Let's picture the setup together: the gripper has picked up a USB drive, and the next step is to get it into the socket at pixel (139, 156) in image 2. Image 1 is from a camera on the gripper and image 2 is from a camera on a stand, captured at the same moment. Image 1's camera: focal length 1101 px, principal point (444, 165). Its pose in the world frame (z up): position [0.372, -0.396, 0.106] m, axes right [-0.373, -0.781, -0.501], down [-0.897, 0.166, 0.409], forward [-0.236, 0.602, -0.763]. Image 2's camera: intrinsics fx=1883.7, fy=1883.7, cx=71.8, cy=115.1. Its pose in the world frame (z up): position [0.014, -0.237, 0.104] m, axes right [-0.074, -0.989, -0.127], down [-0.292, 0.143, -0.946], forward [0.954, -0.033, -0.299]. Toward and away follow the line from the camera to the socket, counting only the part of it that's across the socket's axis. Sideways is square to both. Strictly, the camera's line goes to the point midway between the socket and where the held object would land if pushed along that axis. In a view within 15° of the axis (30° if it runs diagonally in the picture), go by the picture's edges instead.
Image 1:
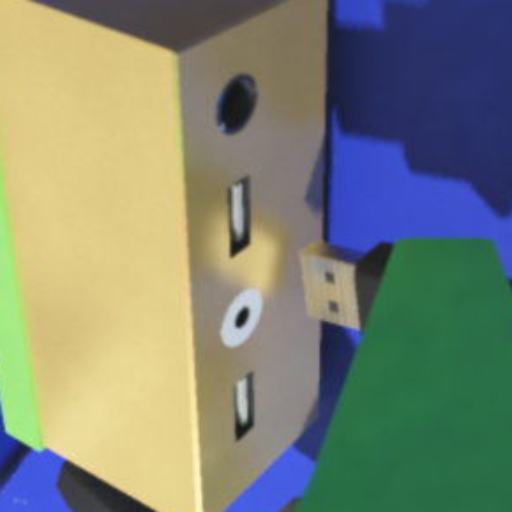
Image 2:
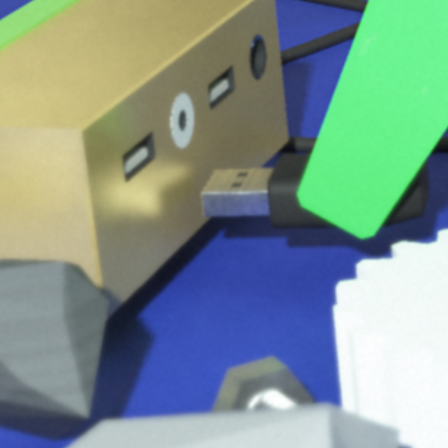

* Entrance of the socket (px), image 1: (244, 406)
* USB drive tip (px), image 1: (311, 277)
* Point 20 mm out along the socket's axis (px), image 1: (346, 458)
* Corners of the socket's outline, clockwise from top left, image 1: (233, 386), (253, 369), (254, 426), (235, 443)
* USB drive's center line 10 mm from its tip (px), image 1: (362, 291)
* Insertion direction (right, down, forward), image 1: [-0.86, -0.31, 0.40]
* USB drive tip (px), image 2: (209, 192)
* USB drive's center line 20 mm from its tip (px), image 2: (322, 189)
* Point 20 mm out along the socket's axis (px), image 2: (252, 161)
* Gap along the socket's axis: 3.1 mm
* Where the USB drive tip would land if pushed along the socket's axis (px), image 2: (192, 192)
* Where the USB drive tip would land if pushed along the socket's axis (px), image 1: (295, 271)
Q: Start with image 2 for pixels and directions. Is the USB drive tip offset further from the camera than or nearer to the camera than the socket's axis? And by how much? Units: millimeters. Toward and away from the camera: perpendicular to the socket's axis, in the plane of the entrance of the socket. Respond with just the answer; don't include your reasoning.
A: Further, 22.8 mm
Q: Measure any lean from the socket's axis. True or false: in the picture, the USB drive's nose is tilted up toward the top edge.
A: False
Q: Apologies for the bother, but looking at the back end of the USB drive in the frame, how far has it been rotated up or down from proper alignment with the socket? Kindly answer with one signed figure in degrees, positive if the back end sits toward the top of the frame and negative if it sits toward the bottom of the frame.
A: +4°
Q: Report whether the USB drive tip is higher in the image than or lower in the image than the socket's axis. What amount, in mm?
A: Lower, 5.6 mm
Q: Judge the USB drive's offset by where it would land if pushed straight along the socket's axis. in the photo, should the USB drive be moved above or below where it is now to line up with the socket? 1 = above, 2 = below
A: 1
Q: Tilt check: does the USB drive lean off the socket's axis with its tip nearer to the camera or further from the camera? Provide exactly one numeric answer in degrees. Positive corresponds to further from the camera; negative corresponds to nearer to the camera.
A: -9
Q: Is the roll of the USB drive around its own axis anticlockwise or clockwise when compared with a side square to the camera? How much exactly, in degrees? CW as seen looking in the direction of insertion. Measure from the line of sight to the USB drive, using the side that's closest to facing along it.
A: Anticlockwise, 20°
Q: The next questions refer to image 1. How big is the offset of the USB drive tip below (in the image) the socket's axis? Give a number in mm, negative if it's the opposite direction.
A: -23.0
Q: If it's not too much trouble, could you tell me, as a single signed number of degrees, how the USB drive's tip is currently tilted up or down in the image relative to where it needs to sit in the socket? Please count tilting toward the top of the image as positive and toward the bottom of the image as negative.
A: -7°
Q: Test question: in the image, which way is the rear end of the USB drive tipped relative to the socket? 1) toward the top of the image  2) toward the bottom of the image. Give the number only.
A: 1
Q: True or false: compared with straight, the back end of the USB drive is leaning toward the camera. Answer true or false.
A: true
